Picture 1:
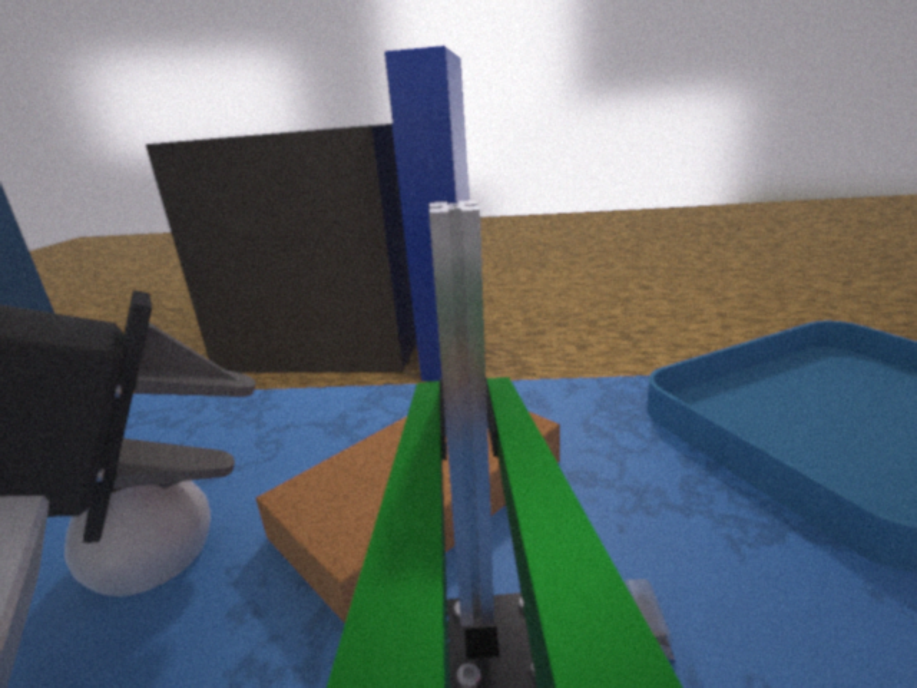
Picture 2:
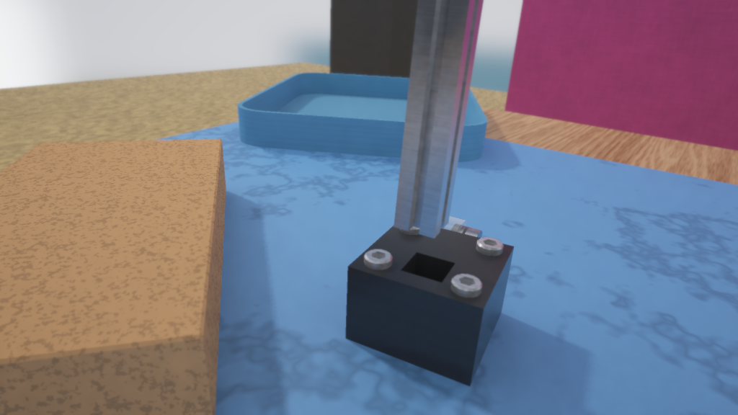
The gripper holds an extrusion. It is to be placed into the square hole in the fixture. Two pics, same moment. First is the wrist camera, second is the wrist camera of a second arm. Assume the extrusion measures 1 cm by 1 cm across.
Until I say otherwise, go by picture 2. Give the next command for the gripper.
Move the extrusion 2.7 mm to the right. Then slide it straight in.
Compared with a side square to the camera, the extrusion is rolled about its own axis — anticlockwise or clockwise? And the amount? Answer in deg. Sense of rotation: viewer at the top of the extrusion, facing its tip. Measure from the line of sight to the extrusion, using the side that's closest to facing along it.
18.0° clockwise
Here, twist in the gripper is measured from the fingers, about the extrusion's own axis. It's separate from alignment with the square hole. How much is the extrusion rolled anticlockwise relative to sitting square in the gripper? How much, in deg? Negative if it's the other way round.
0.0
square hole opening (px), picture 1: (481,642)
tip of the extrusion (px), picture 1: (476,610)
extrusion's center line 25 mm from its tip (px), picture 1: (473,550)
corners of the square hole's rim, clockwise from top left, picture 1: (464,628), (496,625), (500,656), (466,659)
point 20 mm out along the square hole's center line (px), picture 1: (478,596)
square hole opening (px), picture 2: (428,266)
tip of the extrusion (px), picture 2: (421,224)
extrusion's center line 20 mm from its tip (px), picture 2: (432,142)
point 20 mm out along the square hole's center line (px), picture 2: (437,190)
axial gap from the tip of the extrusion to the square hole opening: 11.0 mm
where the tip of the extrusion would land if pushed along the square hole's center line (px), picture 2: (417,265)
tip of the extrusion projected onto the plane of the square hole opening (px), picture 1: (478,634)
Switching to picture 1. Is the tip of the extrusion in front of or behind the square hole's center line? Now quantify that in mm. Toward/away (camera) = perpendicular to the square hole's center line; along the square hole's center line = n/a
2.6 mm behind
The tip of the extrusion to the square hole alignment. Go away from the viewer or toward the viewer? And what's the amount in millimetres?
2.6 mm toward
